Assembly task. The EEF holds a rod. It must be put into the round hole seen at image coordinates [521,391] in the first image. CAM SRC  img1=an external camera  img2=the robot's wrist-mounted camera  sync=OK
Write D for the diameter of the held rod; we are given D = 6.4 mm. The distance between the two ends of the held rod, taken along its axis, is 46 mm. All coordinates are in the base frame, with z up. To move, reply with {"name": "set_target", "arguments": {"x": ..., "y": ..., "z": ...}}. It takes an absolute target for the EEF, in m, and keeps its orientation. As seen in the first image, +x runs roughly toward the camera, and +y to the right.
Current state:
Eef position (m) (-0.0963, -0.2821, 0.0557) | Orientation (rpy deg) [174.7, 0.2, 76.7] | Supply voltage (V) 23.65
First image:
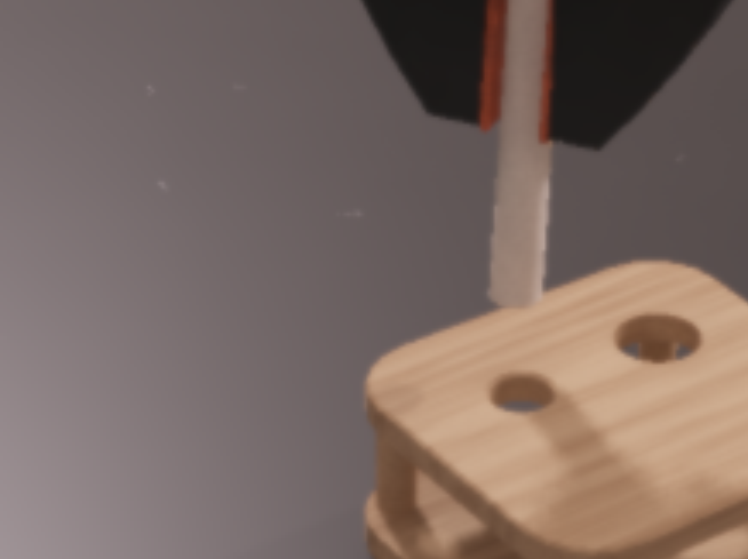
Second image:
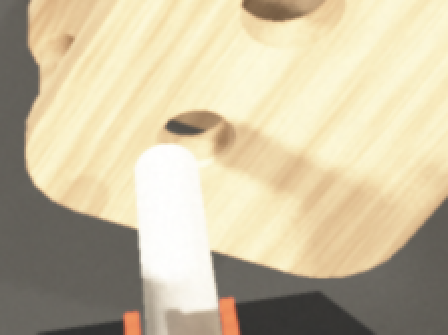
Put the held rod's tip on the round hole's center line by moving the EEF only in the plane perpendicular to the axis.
{"name": "set_target", "arguments": {"x": -0.0889, "y": -0.2801, "z": 0.0557}}

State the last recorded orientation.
[174.7, 0.2, 76.7]
